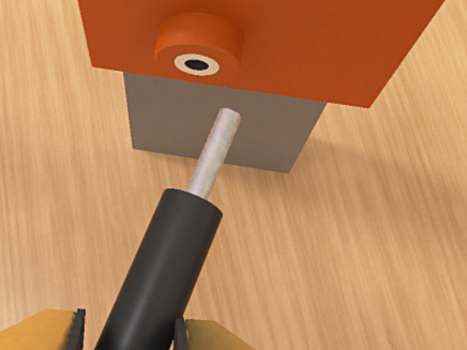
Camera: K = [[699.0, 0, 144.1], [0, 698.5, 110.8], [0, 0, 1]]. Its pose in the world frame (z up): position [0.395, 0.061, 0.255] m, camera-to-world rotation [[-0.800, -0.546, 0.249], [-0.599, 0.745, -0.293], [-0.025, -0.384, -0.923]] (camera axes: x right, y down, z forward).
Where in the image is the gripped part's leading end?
(231, 111)
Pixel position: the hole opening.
(196, 64)
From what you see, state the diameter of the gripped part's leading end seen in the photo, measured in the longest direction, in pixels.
16
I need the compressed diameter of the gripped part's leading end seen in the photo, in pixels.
7
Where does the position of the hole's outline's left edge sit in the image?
(184, 63)
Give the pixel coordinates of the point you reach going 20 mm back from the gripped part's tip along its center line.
(188, 214)
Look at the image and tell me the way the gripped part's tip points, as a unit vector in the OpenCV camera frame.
[0.40, -0.84, 0.36]
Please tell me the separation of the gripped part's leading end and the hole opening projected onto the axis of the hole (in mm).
8.7
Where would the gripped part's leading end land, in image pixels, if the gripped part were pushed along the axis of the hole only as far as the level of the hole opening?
(238, 67)
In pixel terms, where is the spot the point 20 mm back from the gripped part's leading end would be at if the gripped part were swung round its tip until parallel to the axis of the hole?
(215, 223)
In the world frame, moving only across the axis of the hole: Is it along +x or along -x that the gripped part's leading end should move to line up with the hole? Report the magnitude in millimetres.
6.6 mm +x
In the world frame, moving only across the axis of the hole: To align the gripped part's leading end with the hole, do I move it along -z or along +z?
-z
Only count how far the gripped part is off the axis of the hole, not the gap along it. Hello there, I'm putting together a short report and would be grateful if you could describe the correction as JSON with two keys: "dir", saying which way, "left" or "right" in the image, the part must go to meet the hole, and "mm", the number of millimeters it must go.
{"dir": "left", "mm": 7.4}
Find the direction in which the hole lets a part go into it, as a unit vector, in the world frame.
[0.45, -0.89, 0.00]
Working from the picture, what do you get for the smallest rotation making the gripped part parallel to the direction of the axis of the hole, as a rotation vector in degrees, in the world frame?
[-1, -1, 13]
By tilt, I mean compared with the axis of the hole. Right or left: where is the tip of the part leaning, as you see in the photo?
right
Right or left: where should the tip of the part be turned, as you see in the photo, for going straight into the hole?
left
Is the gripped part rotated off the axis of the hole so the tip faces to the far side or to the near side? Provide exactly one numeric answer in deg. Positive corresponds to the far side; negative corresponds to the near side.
1.2
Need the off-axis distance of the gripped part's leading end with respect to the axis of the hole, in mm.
7.5
